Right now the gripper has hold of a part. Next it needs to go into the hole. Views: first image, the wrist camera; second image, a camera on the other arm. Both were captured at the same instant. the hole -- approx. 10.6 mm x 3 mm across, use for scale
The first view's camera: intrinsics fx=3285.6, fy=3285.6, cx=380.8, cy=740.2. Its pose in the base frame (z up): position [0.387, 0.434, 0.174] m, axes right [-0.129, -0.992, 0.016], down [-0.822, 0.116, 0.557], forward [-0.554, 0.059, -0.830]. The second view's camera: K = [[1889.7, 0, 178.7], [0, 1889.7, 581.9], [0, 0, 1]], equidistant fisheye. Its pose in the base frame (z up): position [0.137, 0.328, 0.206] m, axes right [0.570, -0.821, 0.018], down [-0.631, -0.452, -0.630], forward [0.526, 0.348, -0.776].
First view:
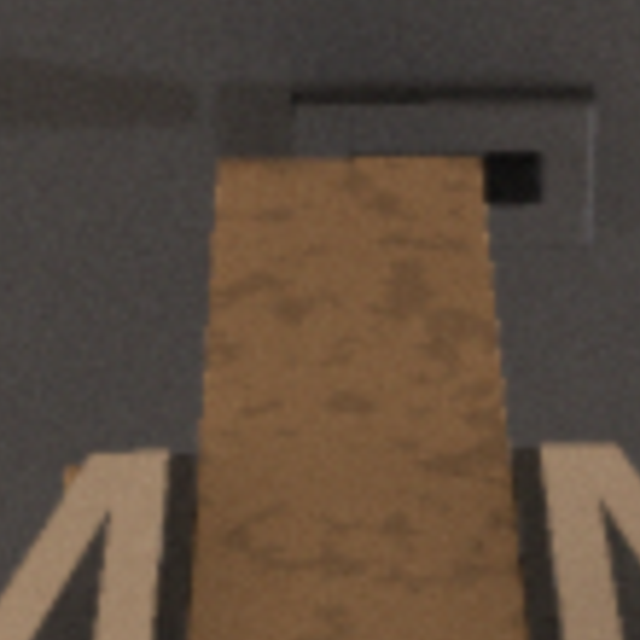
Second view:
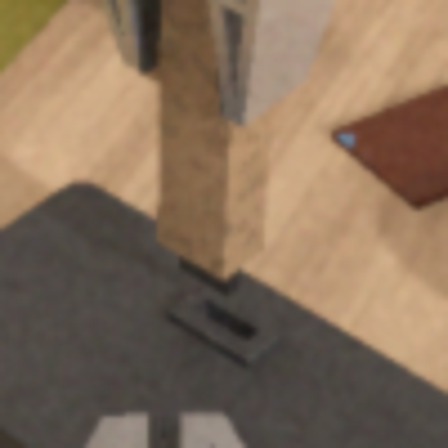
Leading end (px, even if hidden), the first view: (349, 187)
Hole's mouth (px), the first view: (444, 180)
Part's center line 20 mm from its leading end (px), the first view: (352, 365)
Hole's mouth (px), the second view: (226, 320)
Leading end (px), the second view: (209, 279)
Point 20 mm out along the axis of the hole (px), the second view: (231, 218)
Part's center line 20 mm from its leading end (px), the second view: (213, 175)
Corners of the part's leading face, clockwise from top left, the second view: (180, 268), (190, 261), (238, 289), (228, 297)
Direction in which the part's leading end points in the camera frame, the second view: [-0.02, 0.63, 0.78]
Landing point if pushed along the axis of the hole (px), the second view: (208, 299)
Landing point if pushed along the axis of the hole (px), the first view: (349, 154)
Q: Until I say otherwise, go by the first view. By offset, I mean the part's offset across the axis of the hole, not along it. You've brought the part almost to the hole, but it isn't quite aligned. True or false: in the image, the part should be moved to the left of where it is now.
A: False
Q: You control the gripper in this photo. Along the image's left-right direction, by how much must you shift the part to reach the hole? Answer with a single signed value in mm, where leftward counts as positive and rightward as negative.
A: -5.0 mm
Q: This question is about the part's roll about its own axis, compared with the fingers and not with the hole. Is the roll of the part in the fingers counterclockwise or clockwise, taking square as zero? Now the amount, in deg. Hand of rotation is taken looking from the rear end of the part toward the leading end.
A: 0 degrees
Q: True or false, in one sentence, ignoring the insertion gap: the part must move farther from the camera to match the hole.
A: True, it must move farther from the camera.
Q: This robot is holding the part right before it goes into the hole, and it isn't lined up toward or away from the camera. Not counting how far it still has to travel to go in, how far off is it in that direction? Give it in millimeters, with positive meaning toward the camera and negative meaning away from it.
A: +1.7 mm
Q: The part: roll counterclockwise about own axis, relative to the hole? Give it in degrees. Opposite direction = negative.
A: 0
